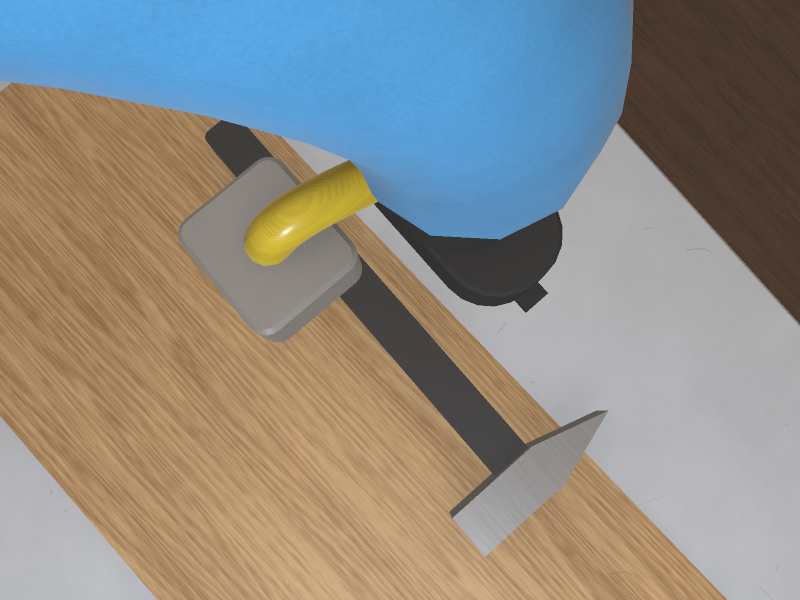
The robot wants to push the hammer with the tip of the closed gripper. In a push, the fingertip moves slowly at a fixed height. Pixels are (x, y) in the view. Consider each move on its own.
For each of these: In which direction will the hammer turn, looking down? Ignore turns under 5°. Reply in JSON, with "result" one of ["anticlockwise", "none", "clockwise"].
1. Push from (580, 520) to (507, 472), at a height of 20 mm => {"result": "none"}
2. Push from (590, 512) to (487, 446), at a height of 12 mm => {"result": "none"}
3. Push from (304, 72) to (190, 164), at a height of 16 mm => {"result": "anticlockwise"}
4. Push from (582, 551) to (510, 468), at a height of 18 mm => {"result": "none"}
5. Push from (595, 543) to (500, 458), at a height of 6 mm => {"result": "none"}
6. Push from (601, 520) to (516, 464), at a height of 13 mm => {"result": "none"}
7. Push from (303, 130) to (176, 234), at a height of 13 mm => {"result": "anticlockwise"}
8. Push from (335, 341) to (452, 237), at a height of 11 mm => {"result": "clockwise"}
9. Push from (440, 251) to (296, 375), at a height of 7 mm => {"result": "anticlockwise"}
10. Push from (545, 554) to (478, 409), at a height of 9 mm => {"result": "none"}
